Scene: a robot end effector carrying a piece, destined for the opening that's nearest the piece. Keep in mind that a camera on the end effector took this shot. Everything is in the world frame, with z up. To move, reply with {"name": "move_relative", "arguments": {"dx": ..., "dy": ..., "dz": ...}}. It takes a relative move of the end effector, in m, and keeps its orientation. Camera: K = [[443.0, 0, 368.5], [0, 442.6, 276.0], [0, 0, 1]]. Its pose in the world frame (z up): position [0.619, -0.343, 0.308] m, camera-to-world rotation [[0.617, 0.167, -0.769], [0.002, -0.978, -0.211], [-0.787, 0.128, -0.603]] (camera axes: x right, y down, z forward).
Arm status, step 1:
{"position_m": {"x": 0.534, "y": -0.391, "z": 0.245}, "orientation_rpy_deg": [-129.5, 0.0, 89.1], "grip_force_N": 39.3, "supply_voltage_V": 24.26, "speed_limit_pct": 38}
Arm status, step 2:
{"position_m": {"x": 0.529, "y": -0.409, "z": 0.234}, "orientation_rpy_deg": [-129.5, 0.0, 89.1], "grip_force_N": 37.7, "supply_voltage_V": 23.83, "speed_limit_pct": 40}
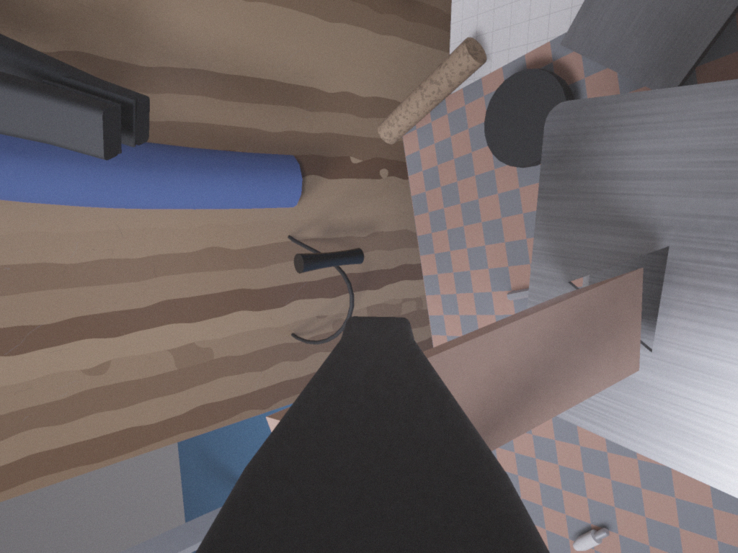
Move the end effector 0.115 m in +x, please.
{"name": "move_relative", "arguments": {"dx": 0.115, "dy": 0.000, "dz": 0.000}}
